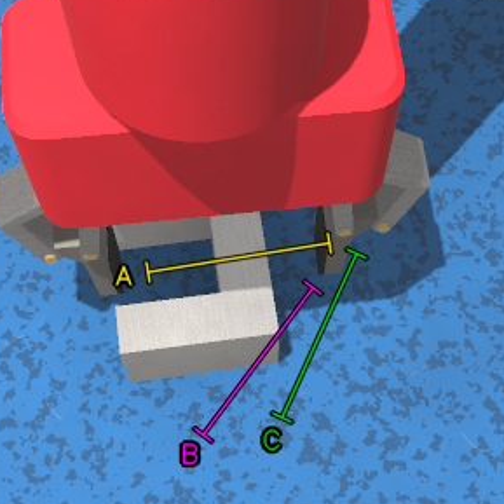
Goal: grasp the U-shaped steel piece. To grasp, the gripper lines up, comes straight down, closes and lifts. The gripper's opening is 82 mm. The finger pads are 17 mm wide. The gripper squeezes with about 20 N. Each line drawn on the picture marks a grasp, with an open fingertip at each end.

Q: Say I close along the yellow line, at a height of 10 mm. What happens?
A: It's held firmly, and lifts cleanly.
